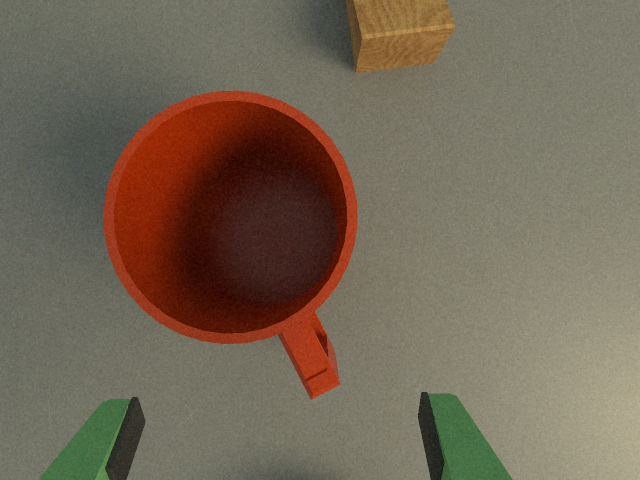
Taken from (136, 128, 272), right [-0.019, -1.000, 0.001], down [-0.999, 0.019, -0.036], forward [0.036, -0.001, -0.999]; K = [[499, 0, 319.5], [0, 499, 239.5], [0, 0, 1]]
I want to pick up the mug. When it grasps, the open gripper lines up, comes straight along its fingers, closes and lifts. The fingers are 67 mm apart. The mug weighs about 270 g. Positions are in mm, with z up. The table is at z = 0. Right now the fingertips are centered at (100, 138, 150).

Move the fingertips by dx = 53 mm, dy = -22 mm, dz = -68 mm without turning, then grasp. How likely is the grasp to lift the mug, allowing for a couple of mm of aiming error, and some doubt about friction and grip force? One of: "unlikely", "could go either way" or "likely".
likely

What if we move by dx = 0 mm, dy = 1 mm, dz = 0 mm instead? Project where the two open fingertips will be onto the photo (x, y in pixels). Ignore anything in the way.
(139, 408) and (415, 403)
